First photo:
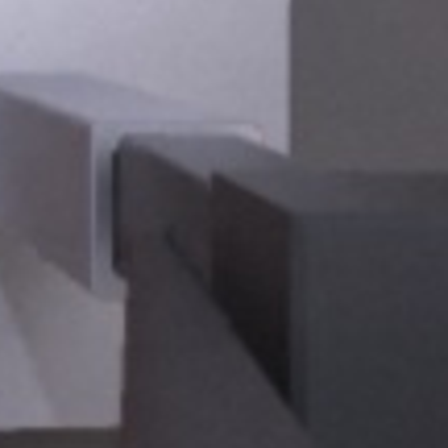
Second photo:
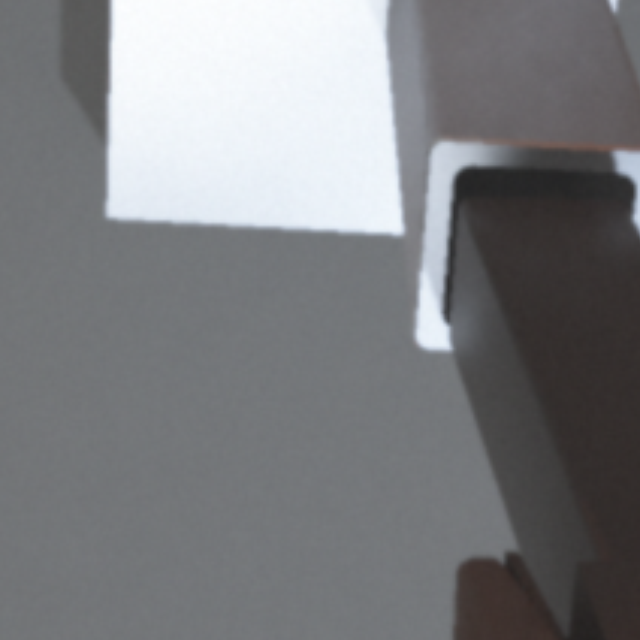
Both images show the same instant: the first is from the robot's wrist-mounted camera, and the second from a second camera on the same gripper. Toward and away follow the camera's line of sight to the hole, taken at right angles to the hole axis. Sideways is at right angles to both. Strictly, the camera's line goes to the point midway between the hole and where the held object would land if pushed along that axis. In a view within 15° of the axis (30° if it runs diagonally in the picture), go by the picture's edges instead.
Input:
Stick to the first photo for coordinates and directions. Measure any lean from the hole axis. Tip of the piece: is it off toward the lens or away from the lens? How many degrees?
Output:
Away from the lens, 5°
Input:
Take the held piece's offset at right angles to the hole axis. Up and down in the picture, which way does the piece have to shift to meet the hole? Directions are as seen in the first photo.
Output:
Down
